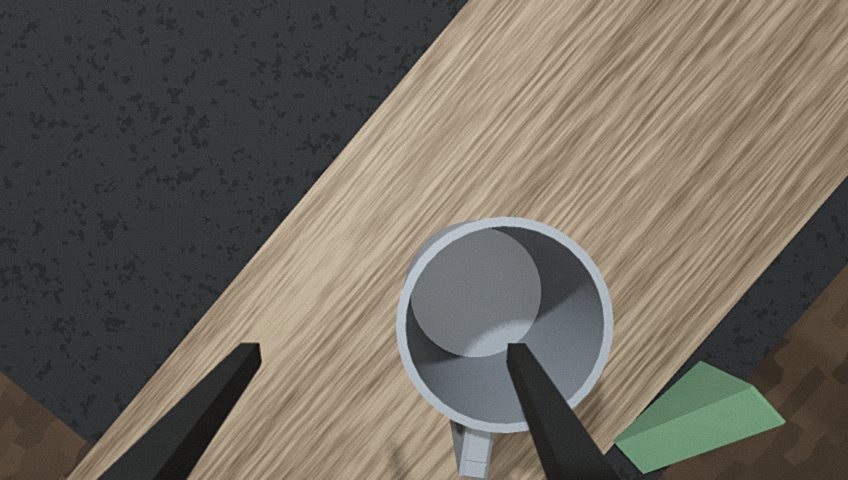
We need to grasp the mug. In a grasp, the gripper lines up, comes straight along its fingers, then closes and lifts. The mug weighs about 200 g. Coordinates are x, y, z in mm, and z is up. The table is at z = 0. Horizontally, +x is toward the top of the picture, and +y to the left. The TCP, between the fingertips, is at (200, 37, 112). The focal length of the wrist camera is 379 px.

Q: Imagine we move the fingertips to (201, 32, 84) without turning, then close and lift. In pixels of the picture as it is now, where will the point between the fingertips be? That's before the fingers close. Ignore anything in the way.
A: (403, 323)

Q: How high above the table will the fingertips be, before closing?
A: 84 mm

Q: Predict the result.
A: The fingers miss it, and close on air.
